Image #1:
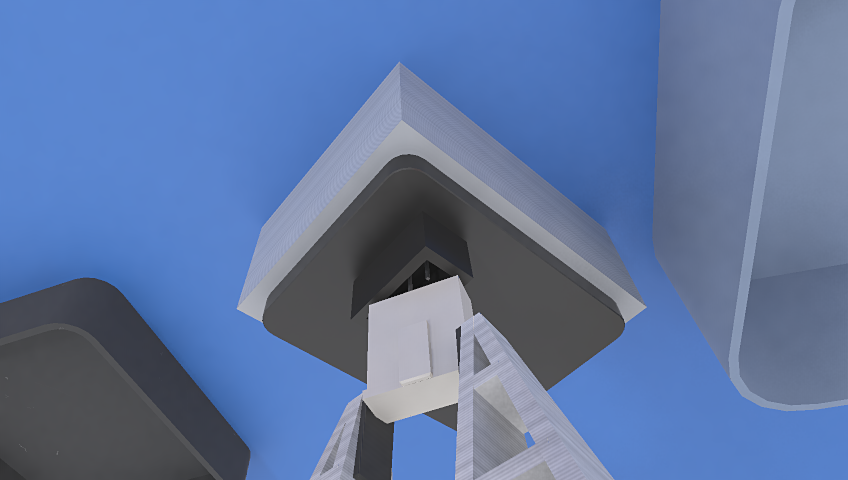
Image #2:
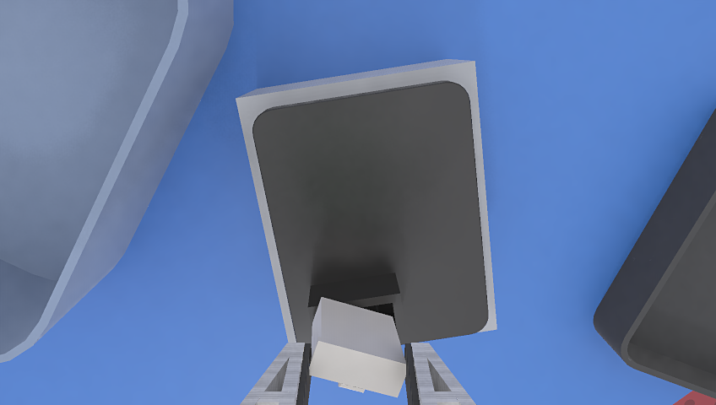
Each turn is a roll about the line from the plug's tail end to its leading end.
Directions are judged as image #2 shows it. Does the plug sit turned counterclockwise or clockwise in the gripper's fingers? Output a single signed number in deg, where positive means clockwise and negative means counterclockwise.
18
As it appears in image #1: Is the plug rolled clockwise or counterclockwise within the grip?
Clockwise
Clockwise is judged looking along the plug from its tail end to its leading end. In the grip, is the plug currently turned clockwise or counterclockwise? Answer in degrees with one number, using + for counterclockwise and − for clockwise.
-18
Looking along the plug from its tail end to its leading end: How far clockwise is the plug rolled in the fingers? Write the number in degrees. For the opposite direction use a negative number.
18
